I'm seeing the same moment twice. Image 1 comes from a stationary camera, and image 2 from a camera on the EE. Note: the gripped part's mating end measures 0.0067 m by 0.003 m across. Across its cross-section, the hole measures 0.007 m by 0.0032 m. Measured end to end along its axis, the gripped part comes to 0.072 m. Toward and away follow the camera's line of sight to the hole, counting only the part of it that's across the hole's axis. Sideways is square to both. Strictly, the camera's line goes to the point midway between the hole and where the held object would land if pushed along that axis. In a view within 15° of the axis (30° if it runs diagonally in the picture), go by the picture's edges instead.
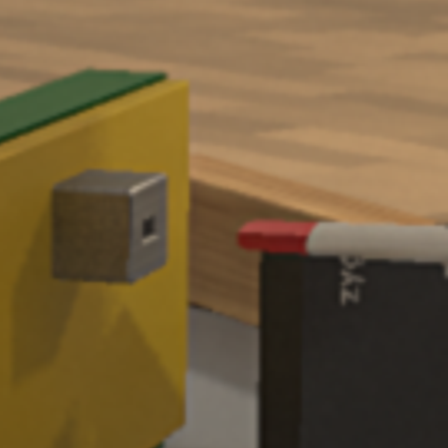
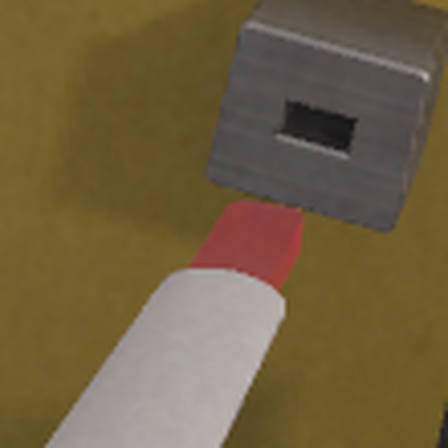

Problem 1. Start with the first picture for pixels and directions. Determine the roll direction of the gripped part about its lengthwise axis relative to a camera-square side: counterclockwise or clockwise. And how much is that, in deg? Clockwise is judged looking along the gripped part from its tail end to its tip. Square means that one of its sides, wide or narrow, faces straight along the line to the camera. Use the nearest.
Can't tell exactly from this view: probably between 11° counterclockwise and 49° counterclockwise. I'd look again from closer, or from another side.
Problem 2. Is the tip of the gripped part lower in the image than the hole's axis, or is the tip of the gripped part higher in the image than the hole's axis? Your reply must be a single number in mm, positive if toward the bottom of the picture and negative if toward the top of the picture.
0.0
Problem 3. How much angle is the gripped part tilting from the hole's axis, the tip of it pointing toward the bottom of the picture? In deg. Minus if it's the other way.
1
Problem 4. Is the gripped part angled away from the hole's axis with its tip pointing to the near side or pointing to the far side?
far side
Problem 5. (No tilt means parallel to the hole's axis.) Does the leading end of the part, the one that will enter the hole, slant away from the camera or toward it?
away
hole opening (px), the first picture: (149, 228)
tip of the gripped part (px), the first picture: (242, 234)
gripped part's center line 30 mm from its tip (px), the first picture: (423, 243)
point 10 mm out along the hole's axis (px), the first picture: (208, 232)
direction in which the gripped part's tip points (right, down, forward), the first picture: [-0.92, -0.04, 0.38]
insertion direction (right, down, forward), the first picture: [-0.94, -0.06, 0.35]
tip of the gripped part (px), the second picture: (270, 218)
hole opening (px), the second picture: (316, 128)
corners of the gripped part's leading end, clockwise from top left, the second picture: (243, 200), (299, 209), (296, 236), (240, 227)
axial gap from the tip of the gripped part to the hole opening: 15.6 mm
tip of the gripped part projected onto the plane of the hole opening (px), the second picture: (316, 128)
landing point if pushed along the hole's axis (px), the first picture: (149, 228)
